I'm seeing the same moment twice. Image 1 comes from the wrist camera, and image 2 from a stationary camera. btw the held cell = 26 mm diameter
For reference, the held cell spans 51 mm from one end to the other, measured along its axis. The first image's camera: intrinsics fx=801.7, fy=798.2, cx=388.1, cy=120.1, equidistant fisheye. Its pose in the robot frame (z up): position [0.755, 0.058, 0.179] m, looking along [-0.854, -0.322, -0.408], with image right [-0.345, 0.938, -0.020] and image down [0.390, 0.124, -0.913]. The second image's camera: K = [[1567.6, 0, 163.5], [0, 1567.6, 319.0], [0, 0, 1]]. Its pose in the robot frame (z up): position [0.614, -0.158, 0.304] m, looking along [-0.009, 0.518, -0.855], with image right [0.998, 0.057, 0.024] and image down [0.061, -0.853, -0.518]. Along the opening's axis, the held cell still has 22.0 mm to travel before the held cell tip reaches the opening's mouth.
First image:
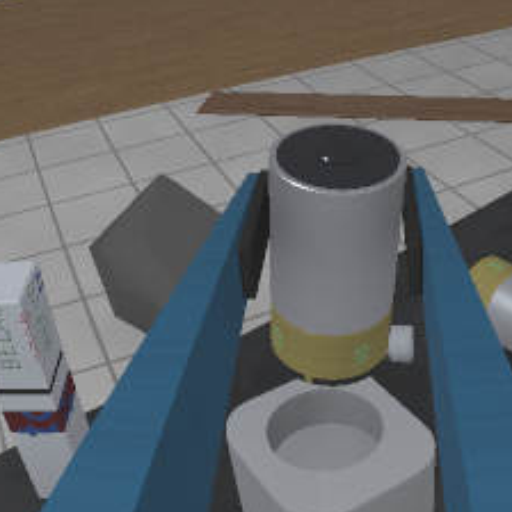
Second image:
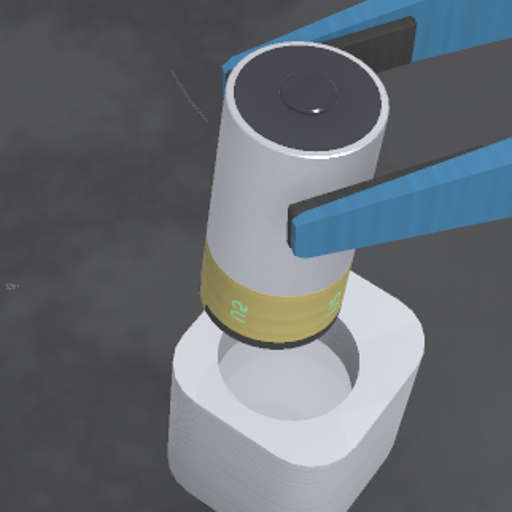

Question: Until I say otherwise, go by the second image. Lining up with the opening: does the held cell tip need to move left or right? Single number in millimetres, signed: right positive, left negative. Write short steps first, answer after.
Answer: Bottom at (270, 293), opening at (288, 357)
Gap along the axis ≈ 22.0 mm
Pushed straight in, it lands at (261, 353)
Its miss has a component of 27.7 px left
Scale that way ≈ 5.16 px/mm
Offset = 27.7 / 5.16 = 5.4 mm
Final answer: 5.4

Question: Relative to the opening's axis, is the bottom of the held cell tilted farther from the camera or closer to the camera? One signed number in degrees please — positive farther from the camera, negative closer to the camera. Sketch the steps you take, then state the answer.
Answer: If it were straight, the held cell would be seen about 33° from end-on
It's seen about 39° from end-on
Its tail end leans 39 - 33 = 6° farther from the camera, so its bottom points closer to the camera
Final answer: -6

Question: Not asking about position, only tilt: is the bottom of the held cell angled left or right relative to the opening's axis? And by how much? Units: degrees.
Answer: 1 deg left
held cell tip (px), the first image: (329, 345)
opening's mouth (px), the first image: (324, 428)
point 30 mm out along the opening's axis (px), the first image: (315, 331)
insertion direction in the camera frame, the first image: [0.02, 0.91, 0.41]
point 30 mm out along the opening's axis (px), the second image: (304, 273)
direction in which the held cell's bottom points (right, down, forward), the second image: [-0.06, 0.61, 0.79]
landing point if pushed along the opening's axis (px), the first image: (335, 413)
